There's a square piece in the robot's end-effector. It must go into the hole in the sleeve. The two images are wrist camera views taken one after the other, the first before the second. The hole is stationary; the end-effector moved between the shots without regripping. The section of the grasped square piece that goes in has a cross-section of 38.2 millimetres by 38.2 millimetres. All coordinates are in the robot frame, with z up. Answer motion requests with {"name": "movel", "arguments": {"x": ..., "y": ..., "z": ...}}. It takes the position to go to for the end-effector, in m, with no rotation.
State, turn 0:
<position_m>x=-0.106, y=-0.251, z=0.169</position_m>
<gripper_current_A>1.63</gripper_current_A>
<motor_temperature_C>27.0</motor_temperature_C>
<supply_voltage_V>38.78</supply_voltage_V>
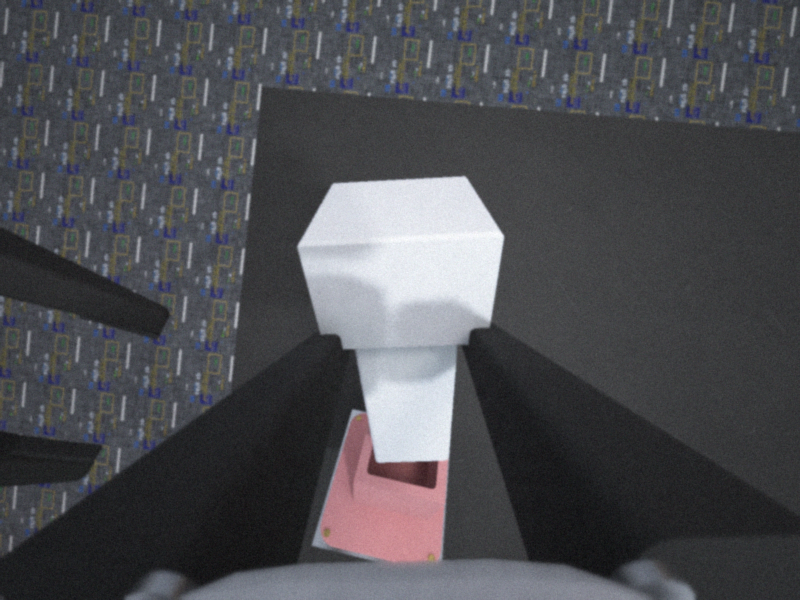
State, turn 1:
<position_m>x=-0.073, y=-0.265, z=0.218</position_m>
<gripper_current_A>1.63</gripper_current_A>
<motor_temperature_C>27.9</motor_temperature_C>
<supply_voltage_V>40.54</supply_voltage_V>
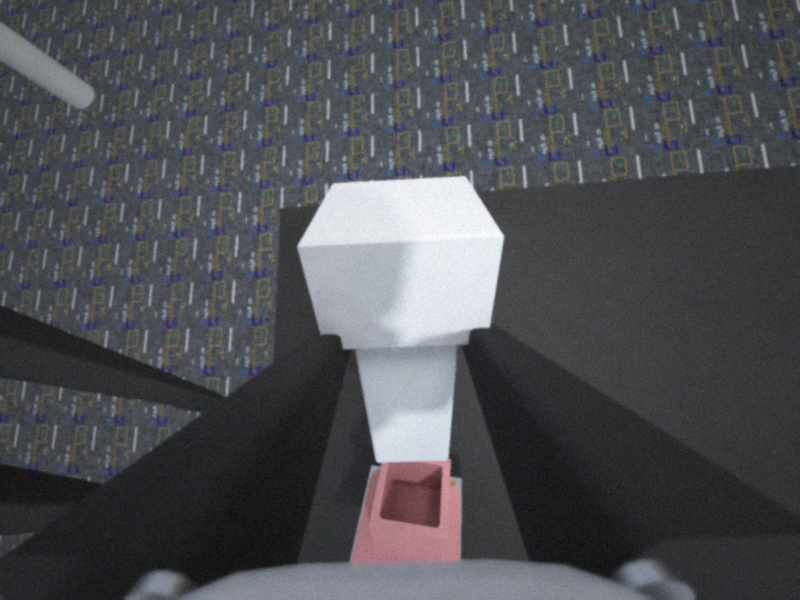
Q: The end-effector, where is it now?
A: x=-0.073, y=-0.265, z=0.218
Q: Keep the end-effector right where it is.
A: {"name": "movel", "arguments": {"x": -0.073, "y": -0.265, "z": 0.218}}
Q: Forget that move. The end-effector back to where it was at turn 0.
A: {"name": "movel", "arguments": {"x": -0.106, "y": -0.251, "z": 0.169}}
